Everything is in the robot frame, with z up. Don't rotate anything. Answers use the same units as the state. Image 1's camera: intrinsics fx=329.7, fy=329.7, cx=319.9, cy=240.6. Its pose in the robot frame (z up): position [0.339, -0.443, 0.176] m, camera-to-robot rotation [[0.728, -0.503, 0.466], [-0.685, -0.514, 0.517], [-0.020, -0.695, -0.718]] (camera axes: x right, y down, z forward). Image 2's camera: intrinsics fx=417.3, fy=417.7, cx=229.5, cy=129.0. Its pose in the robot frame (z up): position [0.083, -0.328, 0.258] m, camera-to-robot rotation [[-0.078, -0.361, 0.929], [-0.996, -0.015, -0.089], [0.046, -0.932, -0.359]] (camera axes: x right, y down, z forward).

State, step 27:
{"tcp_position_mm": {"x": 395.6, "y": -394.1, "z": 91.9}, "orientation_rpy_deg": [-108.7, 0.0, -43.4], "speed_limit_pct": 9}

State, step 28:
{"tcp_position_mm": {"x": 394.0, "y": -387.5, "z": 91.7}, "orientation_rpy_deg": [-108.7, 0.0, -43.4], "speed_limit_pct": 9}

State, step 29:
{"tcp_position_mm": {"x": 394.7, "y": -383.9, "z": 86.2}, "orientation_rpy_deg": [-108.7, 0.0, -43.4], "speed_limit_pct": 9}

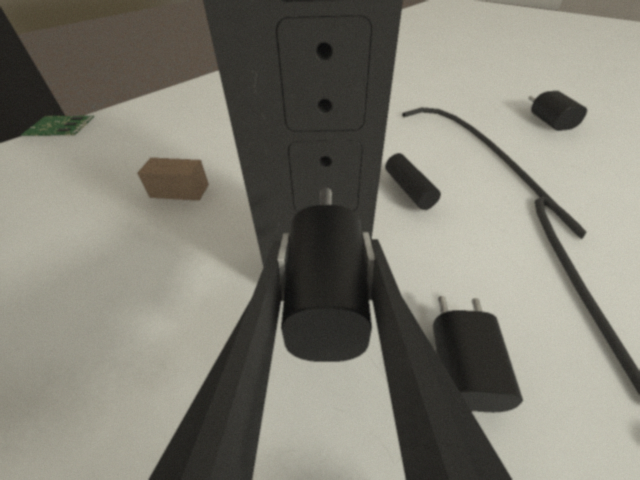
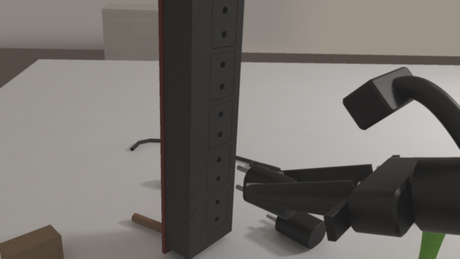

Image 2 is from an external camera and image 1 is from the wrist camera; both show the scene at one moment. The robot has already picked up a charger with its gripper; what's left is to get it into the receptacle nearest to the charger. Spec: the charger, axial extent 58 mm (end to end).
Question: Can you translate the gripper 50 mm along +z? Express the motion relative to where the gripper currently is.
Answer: {"x": 0.0, "y": 0.0, "z": 50.0}

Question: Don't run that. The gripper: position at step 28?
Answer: {"x": 394.0, "y": -387.5, "z": 91.7}
